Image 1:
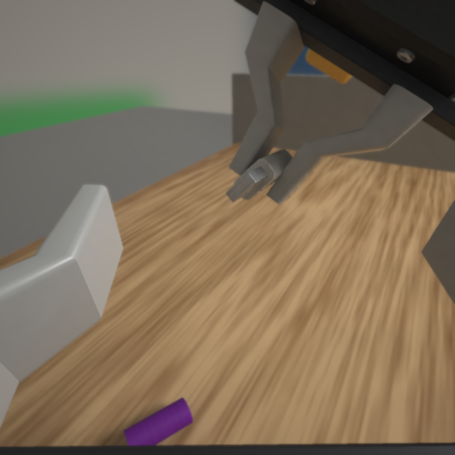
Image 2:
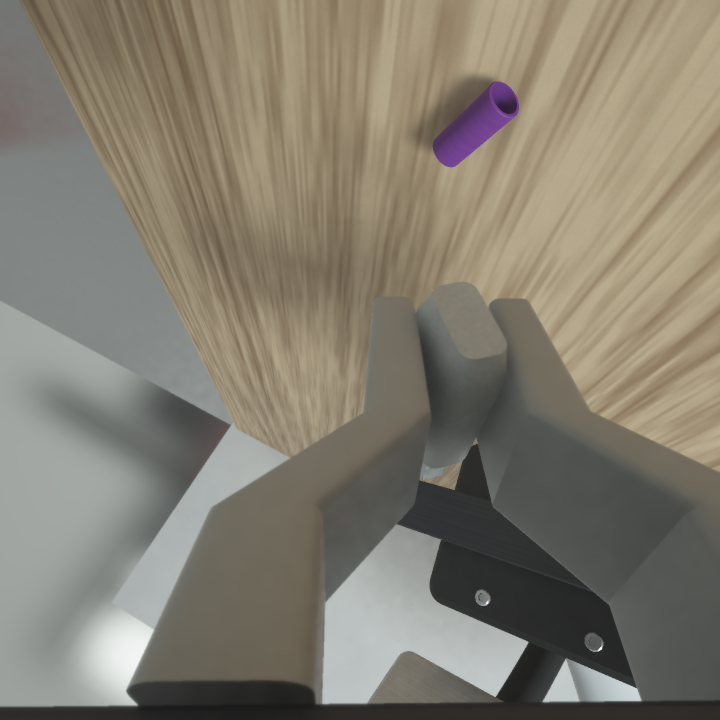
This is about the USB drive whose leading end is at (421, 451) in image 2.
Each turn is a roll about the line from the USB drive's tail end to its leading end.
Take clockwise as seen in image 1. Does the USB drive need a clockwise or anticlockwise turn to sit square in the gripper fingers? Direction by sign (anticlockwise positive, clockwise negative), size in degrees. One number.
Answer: 16
